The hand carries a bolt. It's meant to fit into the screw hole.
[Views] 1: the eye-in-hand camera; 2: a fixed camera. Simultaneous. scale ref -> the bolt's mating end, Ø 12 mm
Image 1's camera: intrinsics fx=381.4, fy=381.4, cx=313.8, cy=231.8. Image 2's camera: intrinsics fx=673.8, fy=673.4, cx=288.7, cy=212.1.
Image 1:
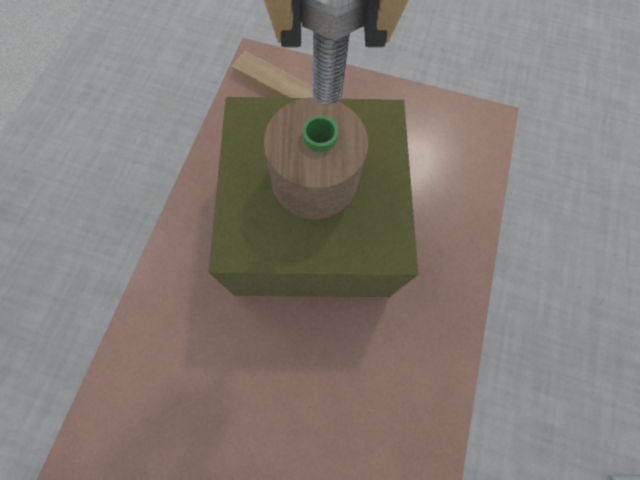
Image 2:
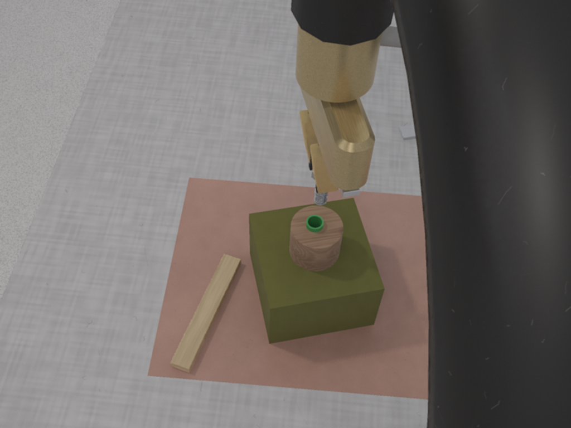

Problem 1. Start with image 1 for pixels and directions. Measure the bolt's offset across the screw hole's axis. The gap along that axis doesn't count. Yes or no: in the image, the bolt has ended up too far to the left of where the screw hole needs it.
No

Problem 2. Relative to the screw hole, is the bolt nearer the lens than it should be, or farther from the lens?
Nearer
